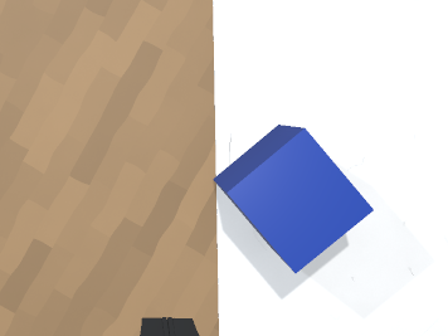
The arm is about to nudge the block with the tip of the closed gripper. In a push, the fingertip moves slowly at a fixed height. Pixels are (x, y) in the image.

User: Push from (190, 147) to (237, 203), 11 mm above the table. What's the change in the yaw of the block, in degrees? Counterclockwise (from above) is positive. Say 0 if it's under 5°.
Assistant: 37
